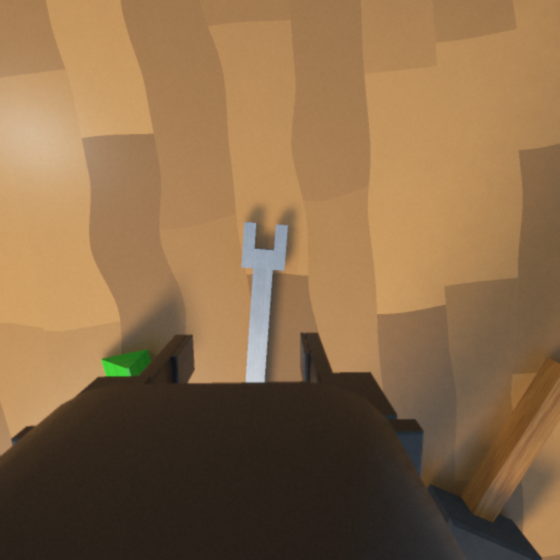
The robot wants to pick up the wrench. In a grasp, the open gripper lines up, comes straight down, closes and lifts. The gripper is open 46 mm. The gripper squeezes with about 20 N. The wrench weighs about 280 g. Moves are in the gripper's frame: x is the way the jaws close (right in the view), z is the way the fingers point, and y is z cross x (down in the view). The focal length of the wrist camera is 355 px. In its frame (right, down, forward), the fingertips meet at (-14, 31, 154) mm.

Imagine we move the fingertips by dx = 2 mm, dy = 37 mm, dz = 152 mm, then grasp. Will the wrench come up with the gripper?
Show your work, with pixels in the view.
Open fingertips: (238, 328) and (291, 328)
Their height above the table: 7 mm
Way in: clear.
The fingers overlap it by 3 mm from their tips.
Width at the pads: 17 mm
Once gripped, the pads press on it head-on.
Weight: about 280 g
Center of mass: (259, 326), 1 mm horizontally from the middle of where it's gripped
The pads can hold that.
Answer: Yes.
